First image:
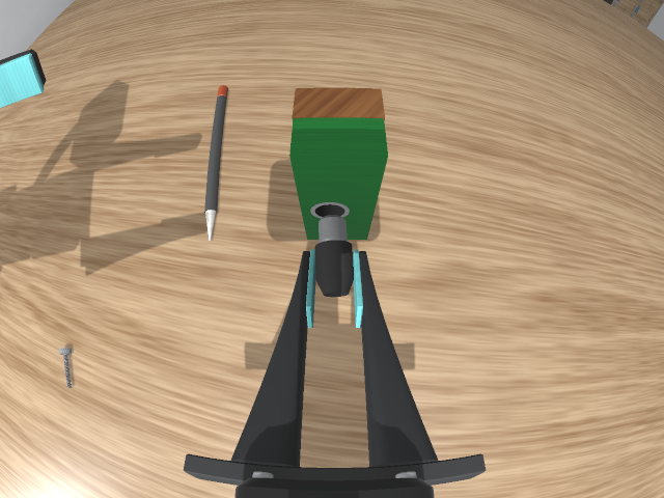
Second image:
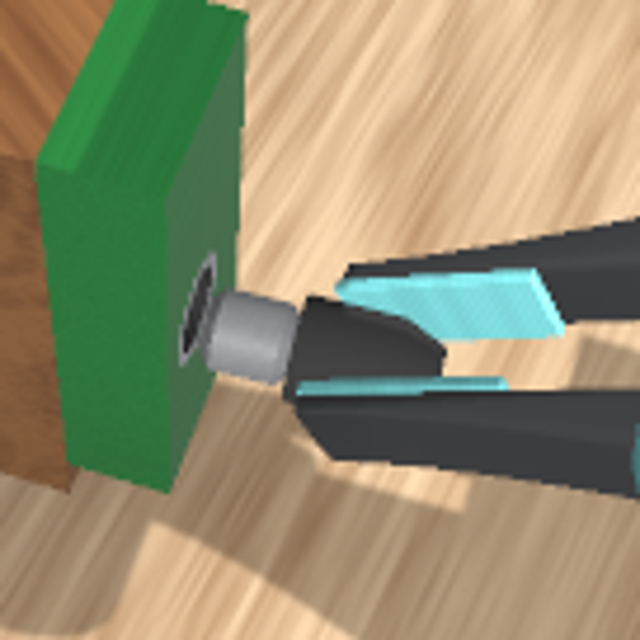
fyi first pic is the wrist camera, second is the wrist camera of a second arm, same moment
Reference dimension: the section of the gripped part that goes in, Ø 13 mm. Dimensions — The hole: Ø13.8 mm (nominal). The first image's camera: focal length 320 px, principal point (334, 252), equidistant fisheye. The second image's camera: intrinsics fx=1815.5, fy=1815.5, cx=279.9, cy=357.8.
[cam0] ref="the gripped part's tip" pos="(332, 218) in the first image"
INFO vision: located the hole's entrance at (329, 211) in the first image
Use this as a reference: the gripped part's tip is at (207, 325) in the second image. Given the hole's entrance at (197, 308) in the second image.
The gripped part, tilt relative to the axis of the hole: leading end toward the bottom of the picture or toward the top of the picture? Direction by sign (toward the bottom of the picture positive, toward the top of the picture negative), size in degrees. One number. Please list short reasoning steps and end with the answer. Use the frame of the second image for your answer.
Leading end at (207, 325)
30 mm back along its center line: (398, 373)
If it were straight, that would be at (396, 379)
The difference has a component of 6.9 px toward the top of the picture
At about 6.63 px/mm, that's 6.9 / 6.63 = 1.0 mm
Its back end leans asin(1.0 / 30) = 2° that way, so its leading end points toward the bottom of the picture
=> 2
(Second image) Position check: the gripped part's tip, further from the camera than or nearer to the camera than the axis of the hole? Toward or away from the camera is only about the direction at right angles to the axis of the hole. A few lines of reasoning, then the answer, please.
The second image: leading end at (207, 325), hole at (197, 308)
The first image: leading end at (332, 218), hole at (329, 211)
Let g be the gap along the axis, d the offset away from the second image's camera, and s the offset downward in the second image
s ≈ 2.0 mm
In the second image it looks 2.1 mm out along the axis: 0.98 g + 0.18 d = 2.1
In the first image it looks 1.0 mm across the axis (right is positive): 0.55 d - 0.83 s = 1.0
Solving: g = 1.3 mm, d = 4.8 mm
=> further
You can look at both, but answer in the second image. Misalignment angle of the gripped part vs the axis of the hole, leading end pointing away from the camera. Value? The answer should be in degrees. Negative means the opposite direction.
-2
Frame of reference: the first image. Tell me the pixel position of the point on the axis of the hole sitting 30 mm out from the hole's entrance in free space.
(329, 274)
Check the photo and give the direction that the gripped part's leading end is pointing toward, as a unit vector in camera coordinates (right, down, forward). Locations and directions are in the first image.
[-0.05, -0.95, 0.31]
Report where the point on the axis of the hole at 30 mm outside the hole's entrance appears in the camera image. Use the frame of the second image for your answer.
(389, 364)
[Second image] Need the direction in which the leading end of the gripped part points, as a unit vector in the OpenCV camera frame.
[-0.97, -0.24, 0.08]
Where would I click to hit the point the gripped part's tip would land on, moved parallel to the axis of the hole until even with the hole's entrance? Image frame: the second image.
(199, 322)
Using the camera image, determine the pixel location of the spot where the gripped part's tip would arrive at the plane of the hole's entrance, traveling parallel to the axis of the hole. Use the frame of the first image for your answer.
(332, 216)
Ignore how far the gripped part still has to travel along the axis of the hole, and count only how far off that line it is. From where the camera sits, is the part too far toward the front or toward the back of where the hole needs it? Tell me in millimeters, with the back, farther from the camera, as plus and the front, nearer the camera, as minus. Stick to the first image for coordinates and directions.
+5.1 mm
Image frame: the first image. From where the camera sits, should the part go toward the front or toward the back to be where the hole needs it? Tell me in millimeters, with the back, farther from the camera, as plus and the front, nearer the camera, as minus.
-5.1 mm
